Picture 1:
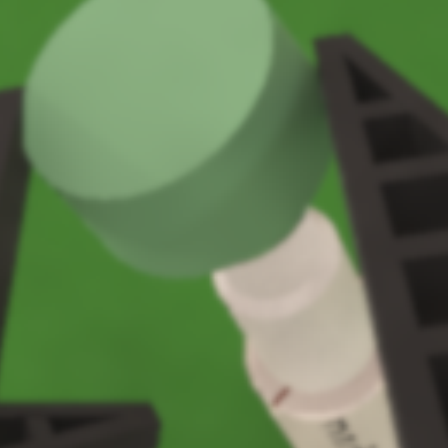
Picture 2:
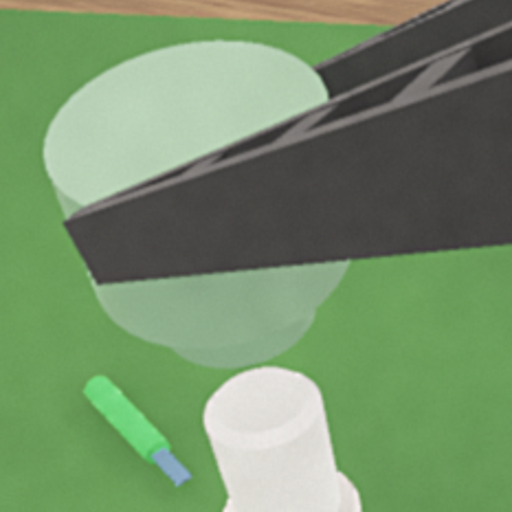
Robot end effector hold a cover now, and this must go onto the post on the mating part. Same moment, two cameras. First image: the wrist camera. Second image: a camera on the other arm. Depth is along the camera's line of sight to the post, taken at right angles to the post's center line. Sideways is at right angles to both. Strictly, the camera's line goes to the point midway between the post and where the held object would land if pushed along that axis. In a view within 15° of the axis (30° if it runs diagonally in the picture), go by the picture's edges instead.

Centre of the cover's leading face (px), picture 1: (239, 189)
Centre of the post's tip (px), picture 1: (272, 252)
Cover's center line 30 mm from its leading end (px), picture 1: (146, 77)
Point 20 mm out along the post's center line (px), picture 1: (231, 178)
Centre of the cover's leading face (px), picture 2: (239, 311)
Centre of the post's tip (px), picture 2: (260, 399)
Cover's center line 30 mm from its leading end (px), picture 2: (187, 130)
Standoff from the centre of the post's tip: 17 mm
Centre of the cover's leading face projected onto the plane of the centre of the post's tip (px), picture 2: (262, 398)
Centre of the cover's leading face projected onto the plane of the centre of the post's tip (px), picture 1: (274, 253)
